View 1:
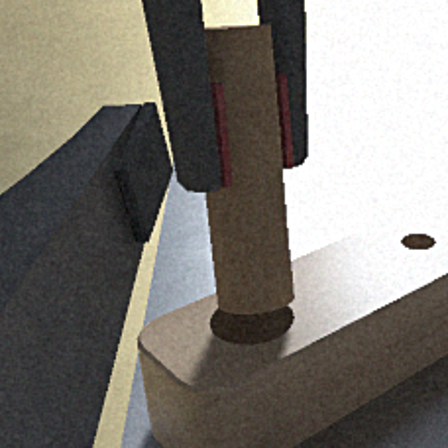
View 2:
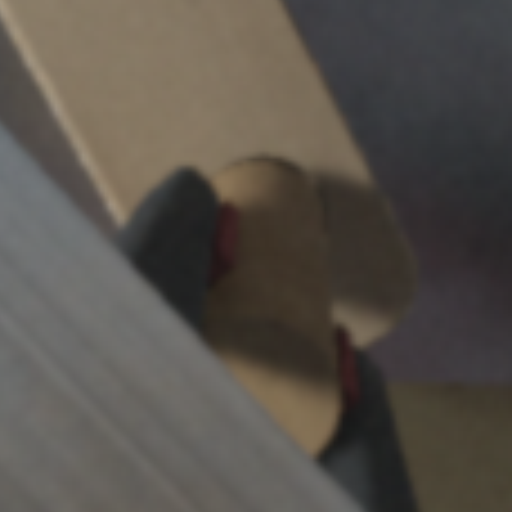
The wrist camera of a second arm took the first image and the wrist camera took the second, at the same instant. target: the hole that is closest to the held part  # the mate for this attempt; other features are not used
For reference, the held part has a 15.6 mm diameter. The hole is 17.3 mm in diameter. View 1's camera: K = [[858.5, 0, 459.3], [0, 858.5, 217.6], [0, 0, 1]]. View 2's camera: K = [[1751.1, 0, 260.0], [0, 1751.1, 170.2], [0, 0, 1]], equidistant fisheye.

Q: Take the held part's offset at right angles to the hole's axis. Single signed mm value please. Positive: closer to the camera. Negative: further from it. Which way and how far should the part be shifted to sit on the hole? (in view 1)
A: 1
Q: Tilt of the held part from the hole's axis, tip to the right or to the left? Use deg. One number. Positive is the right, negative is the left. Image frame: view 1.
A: 1
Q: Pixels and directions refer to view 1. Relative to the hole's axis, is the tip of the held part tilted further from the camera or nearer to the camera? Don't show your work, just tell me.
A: nearer
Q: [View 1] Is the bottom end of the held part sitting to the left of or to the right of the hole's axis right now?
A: right
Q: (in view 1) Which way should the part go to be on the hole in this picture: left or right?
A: left
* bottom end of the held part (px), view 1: (256, 300)
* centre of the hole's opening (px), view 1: (252, 319)
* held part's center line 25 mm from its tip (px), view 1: (244, 183)
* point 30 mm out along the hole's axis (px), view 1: (242, 191)
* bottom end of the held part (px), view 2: (259, 224)
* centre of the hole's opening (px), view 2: (260, 225)
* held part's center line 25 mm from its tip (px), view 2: (256, 290)
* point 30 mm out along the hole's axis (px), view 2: (332, 301)
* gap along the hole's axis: 4 mm
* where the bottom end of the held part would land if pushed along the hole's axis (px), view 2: (251, 216)
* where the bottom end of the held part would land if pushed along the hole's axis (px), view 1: (257, 315)
